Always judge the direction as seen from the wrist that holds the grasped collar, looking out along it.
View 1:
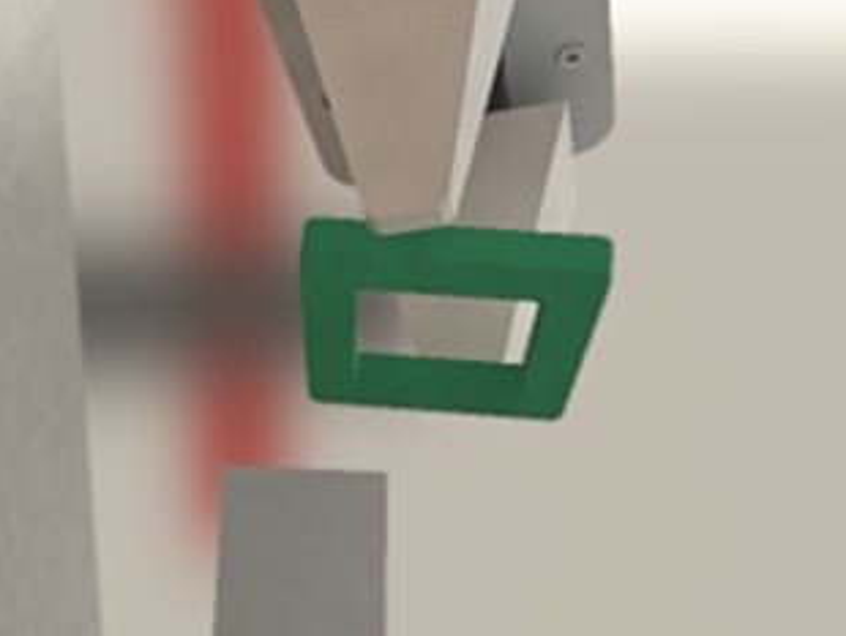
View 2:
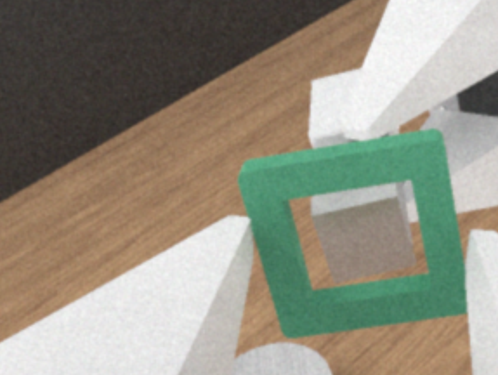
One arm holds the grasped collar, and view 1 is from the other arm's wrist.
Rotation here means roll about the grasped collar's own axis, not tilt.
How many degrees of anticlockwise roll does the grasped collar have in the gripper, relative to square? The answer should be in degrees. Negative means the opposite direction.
14

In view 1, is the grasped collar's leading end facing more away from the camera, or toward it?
toward

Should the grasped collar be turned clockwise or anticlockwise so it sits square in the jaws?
clockwise
